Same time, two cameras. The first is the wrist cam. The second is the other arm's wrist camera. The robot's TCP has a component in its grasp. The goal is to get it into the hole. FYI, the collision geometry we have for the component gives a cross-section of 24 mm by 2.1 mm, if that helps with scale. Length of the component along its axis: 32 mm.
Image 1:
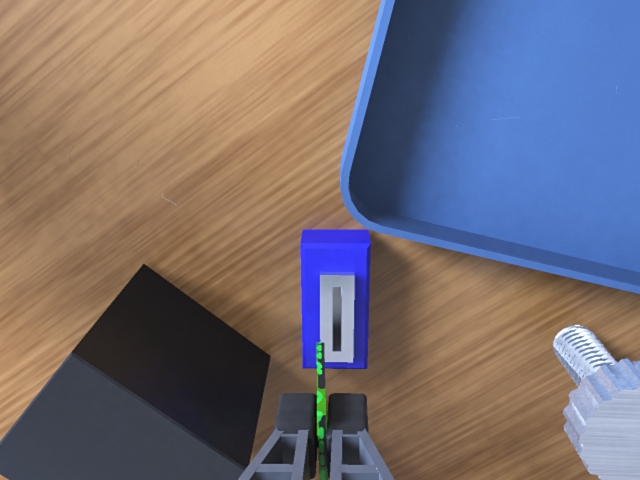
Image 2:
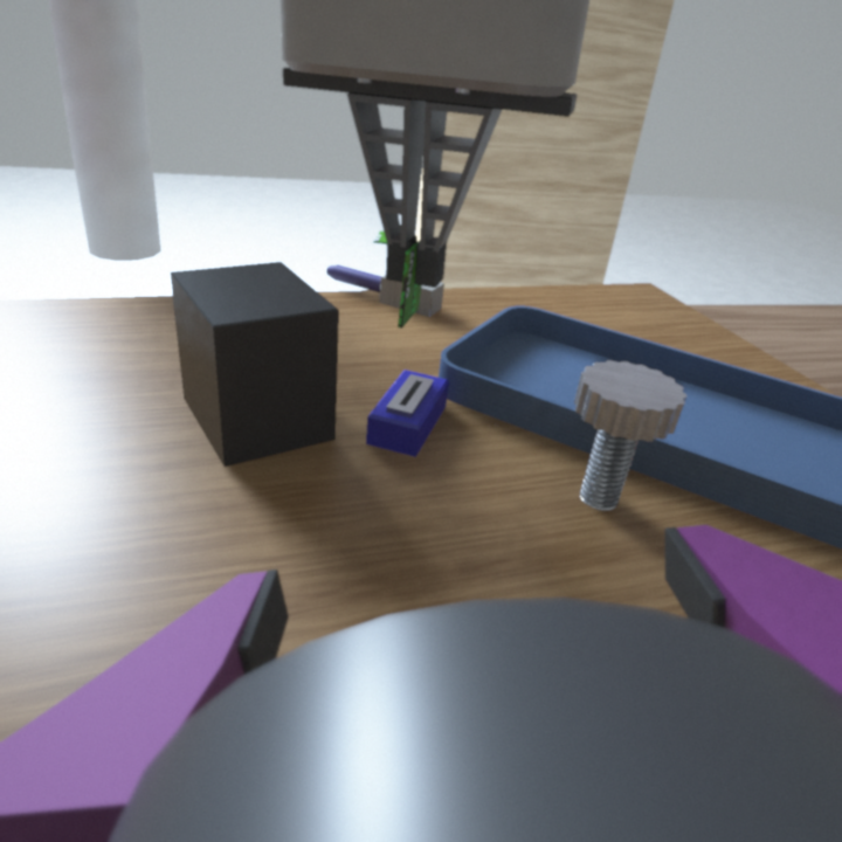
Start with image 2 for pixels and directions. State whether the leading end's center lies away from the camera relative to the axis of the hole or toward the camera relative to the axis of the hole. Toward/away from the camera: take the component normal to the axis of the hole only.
Away
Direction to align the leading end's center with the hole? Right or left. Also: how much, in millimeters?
Right, 4.3 mm
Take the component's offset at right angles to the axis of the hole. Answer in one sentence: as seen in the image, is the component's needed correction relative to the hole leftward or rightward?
Its needed correction is rightward.
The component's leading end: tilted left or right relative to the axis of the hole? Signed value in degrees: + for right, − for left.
-1.8
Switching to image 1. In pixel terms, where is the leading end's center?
(321, 378)
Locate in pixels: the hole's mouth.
(337, 319)
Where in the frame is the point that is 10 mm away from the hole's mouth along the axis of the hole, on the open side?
(337, 334)
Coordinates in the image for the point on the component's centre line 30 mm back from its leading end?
(322, 451)
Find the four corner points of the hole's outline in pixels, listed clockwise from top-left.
(332, 286), (341, 286), (341, 351), (332, 351)
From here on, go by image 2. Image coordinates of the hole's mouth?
(411, 392)
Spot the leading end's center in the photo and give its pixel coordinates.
(408, 318)
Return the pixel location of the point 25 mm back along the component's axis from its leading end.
(415, 261)
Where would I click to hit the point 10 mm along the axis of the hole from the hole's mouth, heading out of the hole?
(413, 373)
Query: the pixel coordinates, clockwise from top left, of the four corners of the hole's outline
(416, 380), (422, 381), (405, 406), (398, 404)
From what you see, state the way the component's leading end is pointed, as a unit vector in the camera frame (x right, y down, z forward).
[-0.12, 0.84, 0.53]
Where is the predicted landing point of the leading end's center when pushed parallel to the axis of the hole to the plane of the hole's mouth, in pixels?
(401, 390)
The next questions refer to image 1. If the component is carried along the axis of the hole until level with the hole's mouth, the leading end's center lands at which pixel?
(324, 319)
